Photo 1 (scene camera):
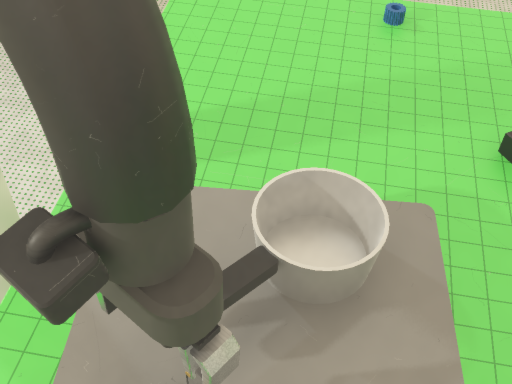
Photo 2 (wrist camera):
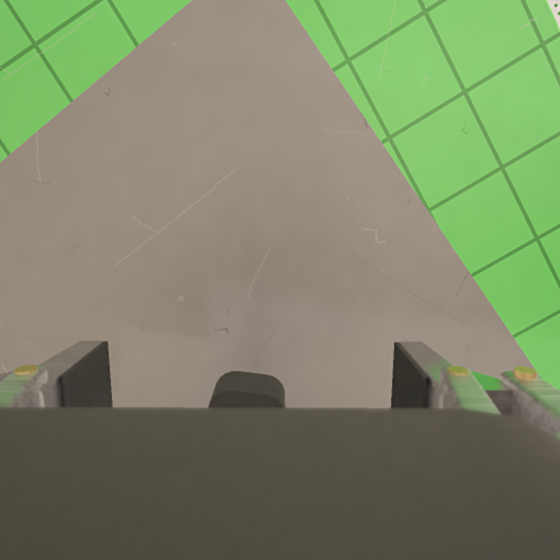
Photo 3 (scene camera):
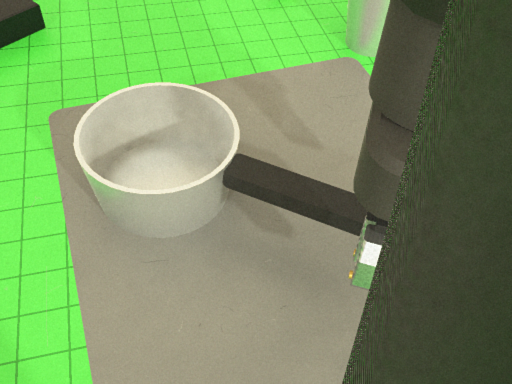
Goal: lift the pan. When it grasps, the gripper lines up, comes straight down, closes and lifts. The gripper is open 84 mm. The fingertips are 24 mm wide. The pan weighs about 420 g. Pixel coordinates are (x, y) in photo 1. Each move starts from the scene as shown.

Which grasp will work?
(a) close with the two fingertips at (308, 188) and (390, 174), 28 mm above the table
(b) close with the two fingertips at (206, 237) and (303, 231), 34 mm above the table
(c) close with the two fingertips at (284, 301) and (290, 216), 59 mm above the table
(b)

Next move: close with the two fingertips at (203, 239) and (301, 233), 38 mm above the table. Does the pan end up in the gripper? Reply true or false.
true

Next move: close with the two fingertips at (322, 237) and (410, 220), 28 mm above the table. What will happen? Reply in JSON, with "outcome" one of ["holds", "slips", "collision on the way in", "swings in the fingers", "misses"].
{"outcome": "holds"}
